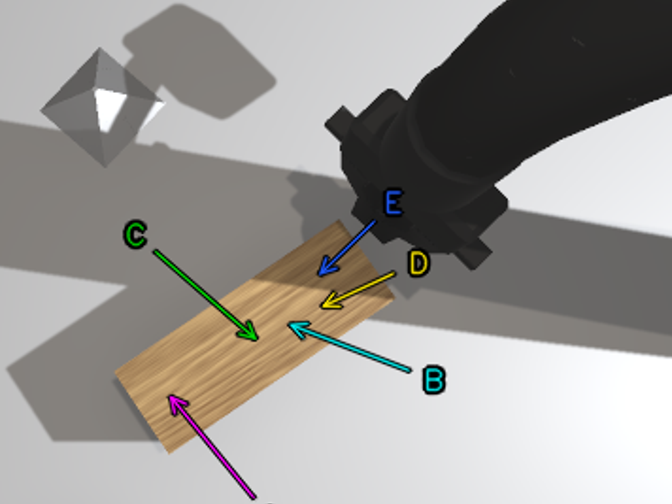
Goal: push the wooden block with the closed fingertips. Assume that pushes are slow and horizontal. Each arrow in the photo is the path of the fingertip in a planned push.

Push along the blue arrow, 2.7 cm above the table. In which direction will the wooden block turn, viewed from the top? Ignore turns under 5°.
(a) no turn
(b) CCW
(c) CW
a
